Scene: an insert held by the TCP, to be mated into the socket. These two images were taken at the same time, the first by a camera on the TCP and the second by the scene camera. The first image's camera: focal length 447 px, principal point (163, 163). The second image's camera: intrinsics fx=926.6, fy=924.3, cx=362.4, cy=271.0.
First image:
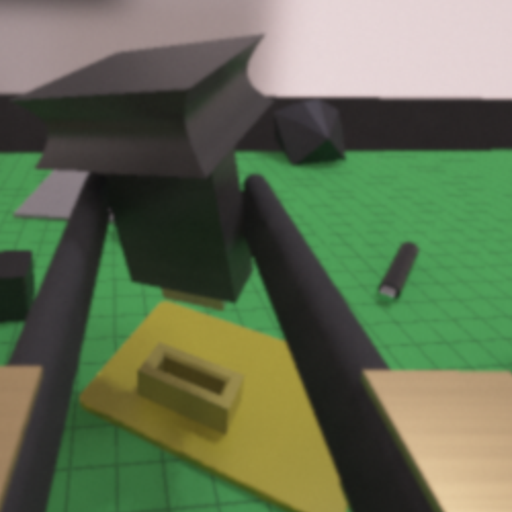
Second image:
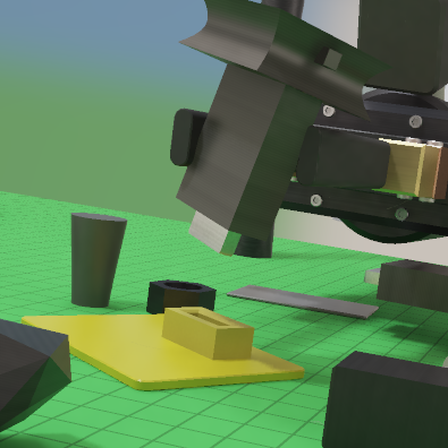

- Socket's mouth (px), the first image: (190, 372)
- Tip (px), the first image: (196, 299)
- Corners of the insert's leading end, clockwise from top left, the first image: (171, 288), (228, 300), (222, 311), (164, 298)
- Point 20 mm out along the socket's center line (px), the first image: (194, 310)
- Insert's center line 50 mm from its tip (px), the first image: (155, 121)
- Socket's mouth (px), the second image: (209, 317)
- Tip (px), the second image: (209, 244)
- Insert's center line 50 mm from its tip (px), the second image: (277, 71)
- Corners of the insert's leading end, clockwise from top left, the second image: (188, 233), (201, 236), (231, 256), (218, 253)
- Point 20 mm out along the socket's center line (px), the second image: (217, 246)
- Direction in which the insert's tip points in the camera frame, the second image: [-0.38, 0.92, 0.12]
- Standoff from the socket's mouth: 20.6 mm
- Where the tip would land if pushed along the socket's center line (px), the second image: (200, 318)
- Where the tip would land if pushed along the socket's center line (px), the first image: (192, 362)
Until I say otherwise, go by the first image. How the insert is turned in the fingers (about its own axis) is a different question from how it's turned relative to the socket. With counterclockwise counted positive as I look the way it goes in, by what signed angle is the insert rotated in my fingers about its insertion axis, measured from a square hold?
-30°
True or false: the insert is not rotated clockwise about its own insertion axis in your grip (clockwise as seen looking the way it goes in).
False
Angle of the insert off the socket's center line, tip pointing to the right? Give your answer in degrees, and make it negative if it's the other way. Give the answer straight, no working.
13
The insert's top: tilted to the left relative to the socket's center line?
Yes
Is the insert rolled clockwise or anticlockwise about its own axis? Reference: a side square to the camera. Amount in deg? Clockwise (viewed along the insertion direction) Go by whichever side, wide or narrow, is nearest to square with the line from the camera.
Clockwise, 34°
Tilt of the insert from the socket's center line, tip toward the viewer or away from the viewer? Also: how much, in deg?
Away, 6°
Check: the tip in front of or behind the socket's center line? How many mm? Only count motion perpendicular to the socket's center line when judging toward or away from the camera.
Behind, 3.8 mm
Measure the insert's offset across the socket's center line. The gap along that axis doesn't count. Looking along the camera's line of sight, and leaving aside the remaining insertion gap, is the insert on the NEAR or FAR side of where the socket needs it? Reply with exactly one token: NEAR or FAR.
FAR
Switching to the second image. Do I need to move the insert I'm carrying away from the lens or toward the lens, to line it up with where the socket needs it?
I need to move it away from the lens.
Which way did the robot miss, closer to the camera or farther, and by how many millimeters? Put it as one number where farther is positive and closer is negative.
-3.1 mm
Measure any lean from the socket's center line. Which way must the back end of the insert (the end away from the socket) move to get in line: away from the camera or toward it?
Away from the camera
